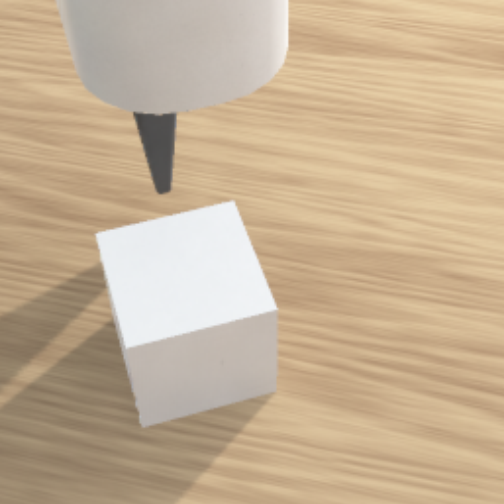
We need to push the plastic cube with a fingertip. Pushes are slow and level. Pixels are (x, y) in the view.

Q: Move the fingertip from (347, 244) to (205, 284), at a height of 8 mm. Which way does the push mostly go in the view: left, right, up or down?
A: left

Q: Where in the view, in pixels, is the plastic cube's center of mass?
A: (188, 314)

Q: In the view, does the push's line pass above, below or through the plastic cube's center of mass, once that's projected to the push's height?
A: Above it

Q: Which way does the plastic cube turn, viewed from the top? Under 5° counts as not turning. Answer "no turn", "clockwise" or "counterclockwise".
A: counterclockwise
